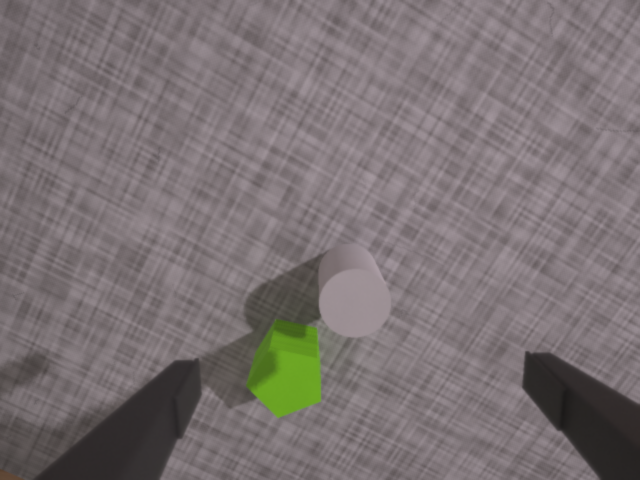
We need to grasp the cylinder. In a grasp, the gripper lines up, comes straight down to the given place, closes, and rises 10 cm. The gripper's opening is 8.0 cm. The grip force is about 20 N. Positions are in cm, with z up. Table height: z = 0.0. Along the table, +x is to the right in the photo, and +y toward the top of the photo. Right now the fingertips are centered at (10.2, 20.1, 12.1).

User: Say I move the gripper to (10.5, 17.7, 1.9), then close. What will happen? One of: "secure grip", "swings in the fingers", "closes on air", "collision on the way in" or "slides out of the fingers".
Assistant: slides out of the fingers

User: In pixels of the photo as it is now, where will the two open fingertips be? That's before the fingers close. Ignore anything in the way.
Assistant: (262, 314) and (430, 311)
